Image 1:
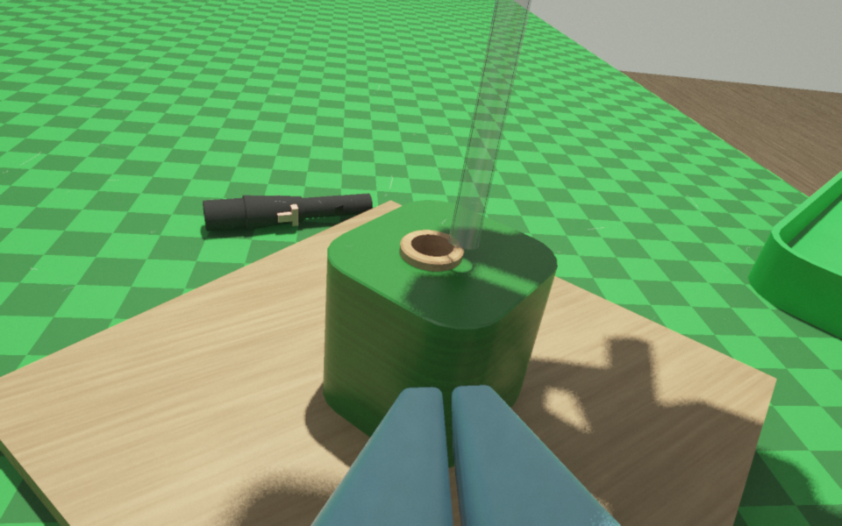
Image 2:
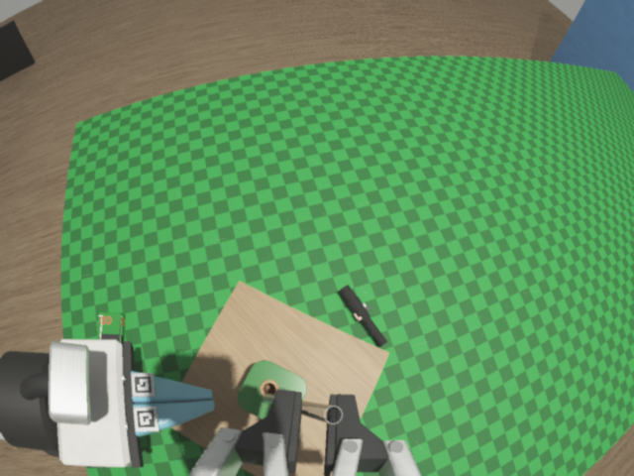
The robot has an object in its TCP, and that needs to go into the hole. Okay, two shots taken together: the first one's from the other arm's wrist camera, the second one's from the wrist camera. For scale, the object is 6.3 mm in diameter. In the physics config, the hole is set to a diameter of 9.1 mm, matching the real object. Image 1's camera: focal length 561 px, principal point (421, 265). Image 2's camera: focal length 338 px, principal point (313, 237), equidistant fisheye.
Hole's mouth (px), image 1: (432, 245)
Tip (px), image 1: (463, 244)
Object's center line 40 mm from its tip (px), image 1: (505, 36)
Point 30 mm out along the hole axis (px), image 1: (453, 103)
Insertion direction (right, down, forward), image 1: [-0.12, 0.83, 0.54]
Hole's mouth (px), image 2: (269, 389)
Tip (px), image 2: (267, 398)
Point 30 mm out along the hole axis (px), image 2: (266, 389)
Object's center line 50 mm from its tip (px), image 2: (281, 402)
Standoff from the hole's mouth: 2.3 mm
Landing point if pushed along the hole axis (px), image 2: (268, 397)
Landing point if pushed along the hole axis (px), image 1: (461, 253)
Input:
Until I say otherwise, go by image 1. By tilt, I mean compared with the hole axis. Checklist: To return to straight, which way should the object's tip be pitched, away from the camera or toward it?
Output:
The tip should be pitched 13° away from the camera.
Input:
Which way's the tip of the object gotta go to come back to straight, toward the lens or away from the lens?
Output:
Away
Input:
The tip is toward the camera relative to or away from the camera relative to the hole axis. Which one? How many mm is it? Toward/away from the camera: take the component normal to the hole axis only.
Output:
Toward, 1.4 mm
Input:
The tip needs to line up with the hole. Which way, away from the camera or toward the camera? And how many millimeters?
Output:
Away, 1.4 mm
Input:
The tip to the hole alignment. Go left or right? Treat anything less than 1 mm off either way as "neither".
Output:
Left
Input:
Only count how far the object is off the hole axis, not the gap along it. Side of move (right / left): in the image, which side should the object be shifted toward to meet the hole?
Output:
Left
